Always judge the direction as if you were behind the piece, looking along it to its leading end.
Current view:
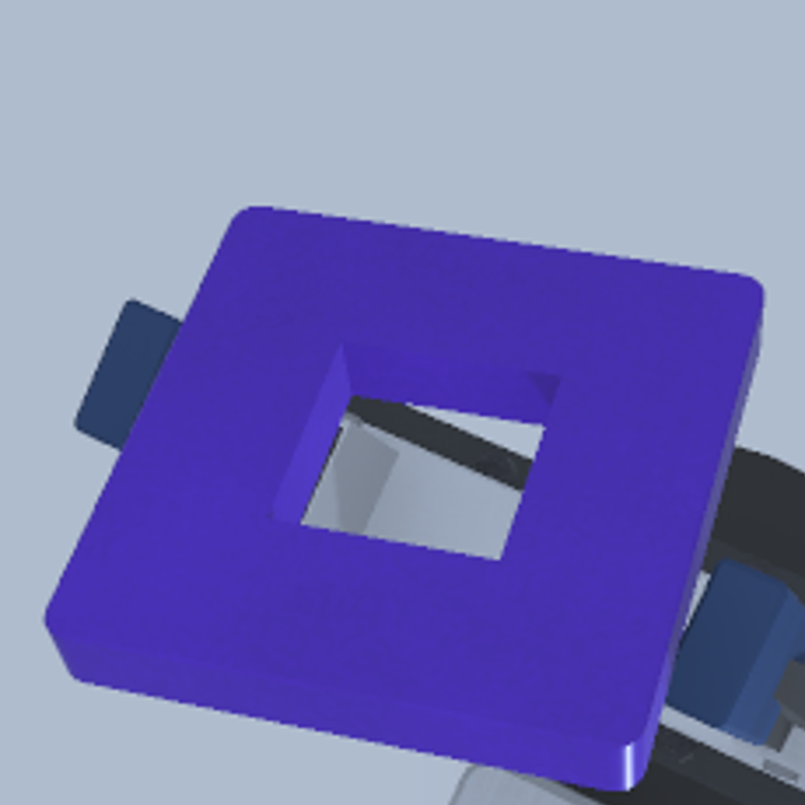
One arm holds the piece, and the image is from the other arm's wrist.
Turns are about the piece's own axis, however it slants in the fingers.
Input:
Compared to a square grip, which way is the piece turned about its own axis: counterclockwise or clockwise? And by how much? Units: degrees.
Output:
clockwise, 15°
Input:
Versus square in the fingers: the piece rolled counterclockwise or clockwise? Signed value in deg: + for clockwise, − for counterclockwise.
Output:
15
